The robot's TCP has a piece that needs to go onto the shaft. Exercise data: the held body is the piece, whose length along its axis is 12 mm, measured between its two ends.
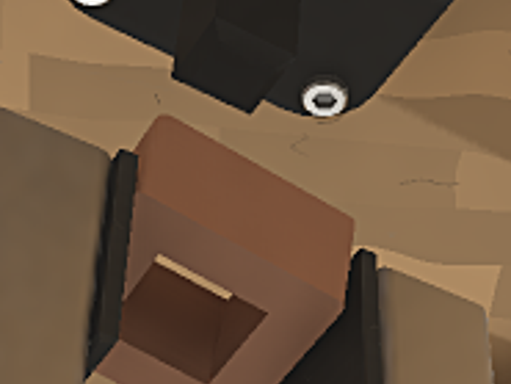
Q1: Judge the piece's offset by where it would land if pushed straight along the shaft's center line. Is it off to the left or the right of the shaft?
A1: left

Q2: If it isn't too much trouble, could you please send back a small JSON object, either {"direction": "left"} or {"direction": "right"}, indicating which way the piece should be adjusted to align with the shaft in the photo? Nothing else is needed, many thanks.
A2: {"direction": "right"}

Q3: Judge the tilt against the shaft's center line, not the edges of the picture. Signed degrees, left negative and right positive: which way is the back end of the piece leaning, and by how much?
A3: -5°

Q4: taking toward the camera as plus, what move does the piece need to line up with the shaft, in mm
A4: +3.8 mm

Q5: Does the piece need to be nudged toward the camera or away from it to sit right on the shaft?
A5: Toward it

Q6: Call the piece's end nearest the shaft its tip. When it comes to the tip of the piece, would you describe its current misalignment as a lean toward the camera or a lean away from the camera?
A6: Away

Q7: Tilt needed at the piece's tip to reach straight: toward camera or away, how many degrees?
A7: Toward, 6°
